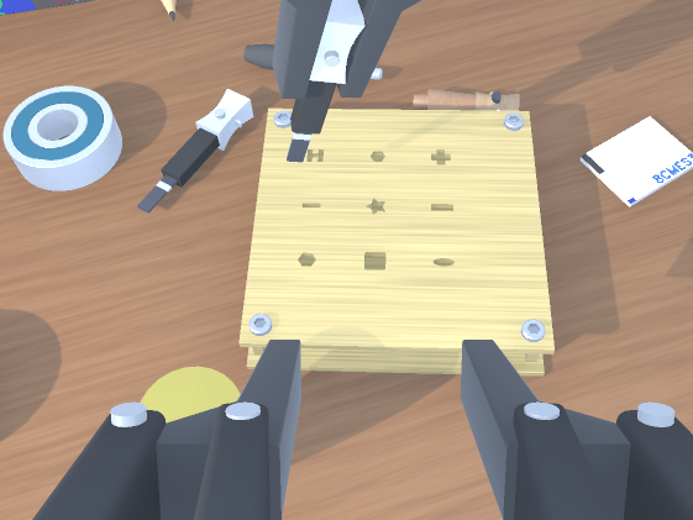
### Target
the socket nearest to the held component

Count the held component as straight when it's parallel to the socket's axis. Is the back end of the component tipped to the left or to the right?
right
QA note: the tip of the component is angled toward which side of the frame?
Left
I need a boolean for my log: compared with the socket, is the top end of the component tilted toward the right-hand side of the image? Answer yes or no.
yes
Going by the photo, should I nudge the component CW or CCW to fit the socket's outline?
Nudge it 9° CW.
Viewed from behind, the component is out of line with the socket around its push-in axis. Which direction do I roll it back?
Clockwise
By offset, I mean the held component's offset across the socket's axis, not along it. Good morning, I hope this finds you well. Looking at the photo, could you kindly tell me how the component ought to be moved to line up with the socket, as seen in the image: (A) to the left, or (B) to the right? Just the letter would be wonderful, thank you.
B
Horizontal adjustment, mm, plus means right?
3.2 mm
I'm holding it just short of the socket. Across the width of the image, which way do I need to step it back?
To the right.
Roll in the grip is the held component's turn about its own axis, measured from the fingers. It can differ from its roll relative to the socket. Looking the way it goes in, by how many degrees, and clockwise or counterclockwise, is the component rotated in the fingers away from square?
It's rotated 9° clockwise away from square.
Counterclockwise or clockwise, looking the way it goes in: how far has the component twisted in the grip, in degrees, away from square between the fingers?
clockwise, 9 degrees
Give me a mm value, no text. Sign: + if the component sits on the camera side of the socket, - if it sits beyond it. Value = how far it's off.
-0.8
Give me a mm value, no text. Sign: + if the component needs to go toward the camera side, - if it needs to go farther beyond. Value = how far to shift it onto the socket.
0.8
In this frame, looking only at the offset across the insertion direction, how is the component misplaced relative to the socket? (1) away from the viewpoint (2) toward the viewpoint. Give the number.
1
